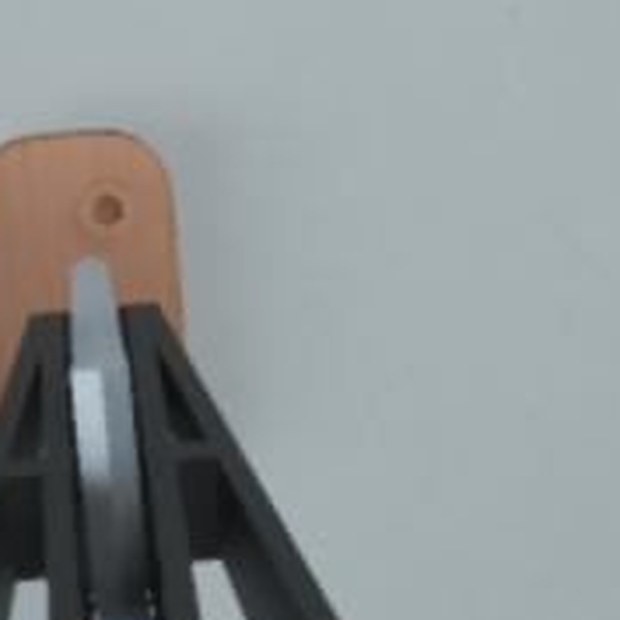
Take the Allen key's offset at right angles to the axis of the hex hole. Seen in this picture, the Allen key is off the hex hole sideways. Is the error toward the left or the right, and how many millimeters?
Toward the left, 4 mm

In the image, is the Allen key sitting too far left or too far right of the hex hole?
Left

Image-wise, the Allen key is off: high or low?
Low

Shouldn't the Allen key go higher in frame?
Yes
